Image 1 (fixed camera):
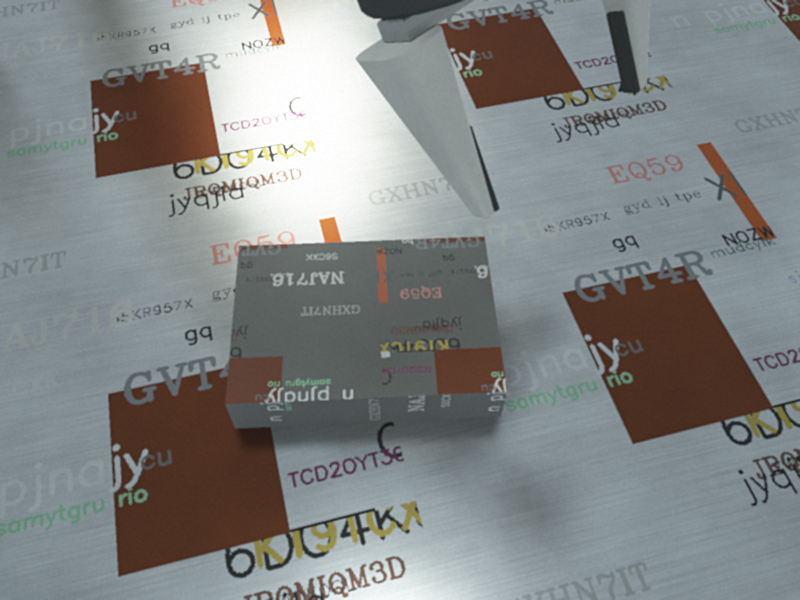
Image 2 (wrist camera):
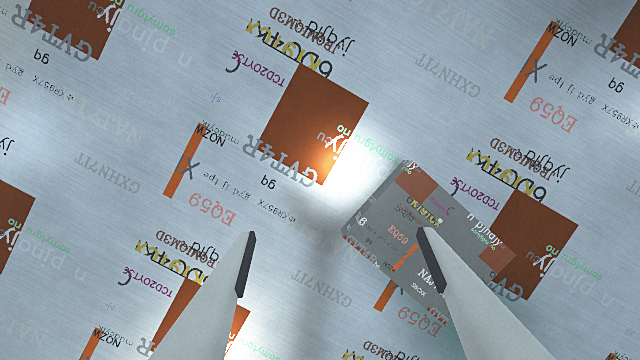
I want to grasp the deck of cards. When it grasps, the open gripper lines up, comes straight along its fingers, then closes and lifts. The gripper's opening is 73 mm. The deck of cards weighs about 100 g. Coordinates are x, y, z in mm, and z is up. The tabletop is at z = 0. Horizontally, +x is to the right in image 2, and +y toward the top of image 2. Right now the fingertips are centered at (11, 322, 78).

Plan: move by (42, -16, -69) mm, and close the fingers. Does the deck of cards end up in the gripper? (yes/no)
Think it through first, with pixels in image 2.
Open fingertips: (338, 226) and (440, 223)
Their height above the table: 8 mm
Way in: a finger hits the deck of cards at (449, 240).
Answer: no

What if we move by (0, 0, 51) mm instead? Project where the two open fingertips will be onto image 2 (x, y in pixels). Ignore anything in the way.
(208, 295) and (486, 289)

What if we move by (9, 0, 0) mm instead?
(274, 235) and (435, 231)
